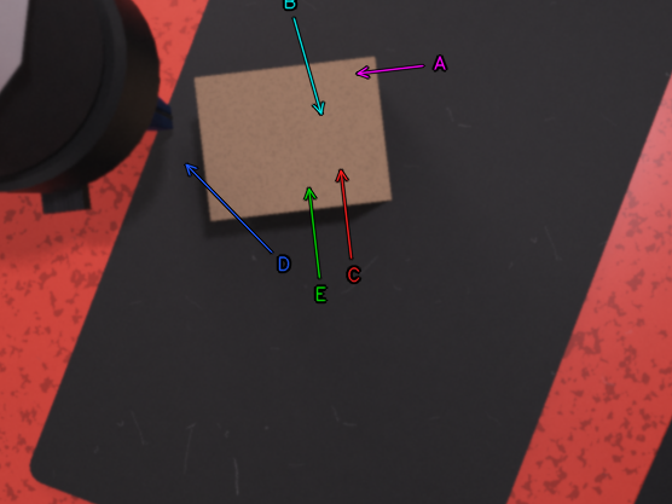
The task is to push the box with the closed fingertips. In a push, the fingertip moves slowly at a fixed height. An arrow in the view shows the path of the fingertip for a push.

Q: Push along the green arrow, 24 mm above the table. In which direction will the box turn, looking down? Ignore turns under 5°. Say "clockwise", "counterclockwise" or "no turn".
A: no turn
